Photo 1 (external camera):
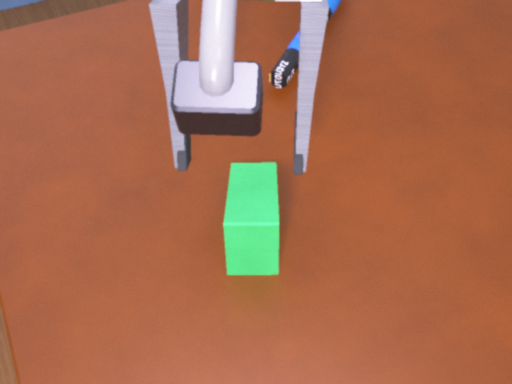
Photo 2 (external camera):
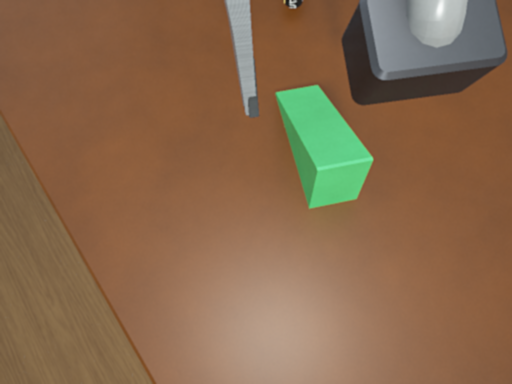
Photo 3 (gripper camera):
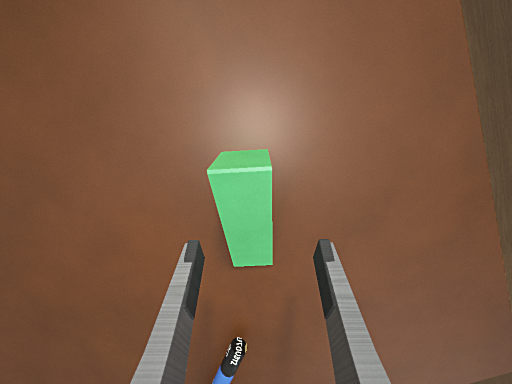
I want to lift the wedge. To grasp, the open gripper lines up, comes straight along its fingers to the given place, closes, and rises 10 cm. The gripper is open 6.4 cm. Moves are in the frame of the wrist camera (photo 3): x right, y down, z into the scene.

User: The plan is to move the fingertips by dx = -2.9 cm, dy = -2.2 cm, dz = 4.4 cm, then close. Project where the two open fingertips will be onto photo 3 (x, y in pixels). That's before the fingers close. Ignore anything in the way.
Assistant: [177, 205] and [261, 204]

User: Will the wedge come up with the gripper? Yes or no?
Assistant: No
